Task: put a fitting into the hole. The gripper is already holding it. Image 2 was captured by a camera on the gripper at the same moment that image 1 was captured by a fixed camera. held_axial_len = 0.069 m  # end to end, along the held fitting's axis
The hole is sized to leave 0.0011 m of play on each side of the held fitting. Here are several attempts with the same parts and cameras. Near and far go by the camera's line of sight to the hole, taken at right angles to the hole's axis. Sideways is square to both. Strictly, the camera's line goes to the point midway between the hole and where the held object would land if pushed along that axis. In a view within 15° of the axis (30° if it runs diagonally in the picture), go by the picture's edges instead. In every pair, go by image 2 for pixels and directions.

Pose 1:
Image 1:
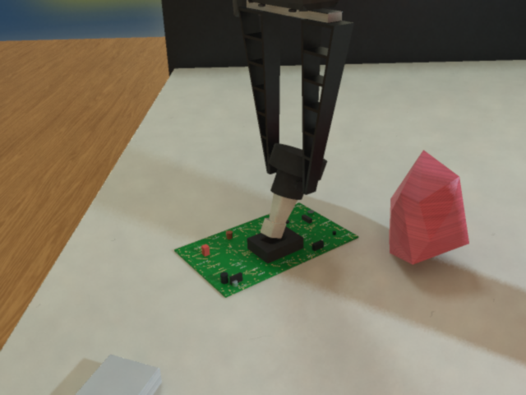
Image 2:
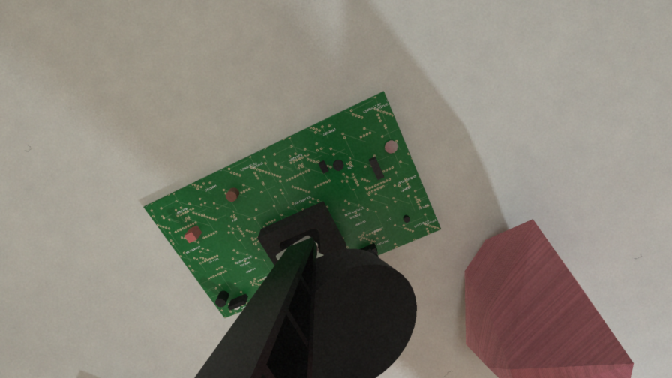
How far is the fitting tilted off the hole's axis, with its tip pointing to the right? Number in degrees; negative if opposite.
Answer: -20

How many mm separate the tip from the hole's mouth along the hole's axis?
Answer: 3.7 mm

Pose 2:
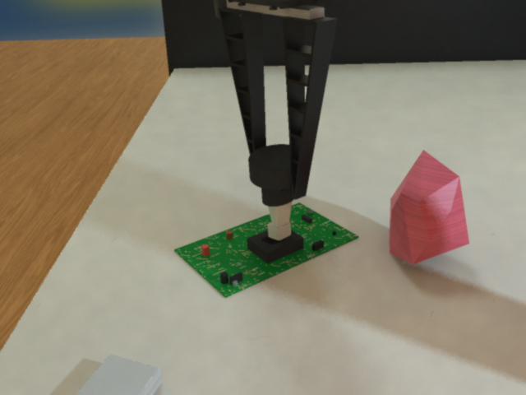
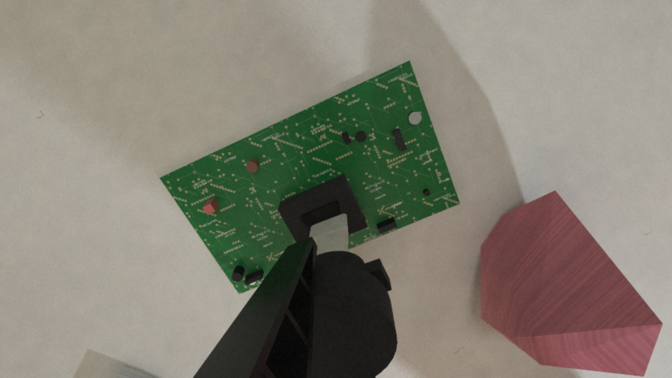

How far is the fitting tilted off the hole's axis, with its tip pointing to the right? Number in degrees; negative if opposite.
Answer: 3

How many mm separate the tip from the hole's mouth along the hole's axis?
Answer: 3.8 mm

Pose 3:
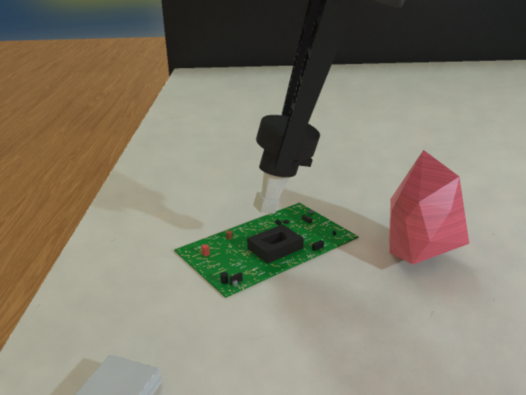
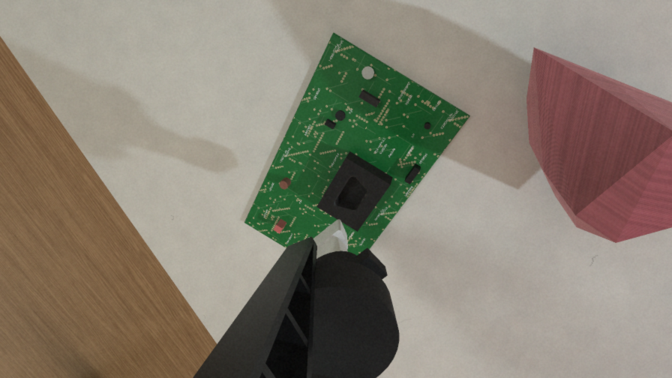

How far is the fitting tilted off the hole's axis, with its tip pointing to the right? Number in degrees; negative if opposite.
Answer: -12

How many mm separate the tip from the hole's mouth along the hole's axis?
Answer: 28.9 mm
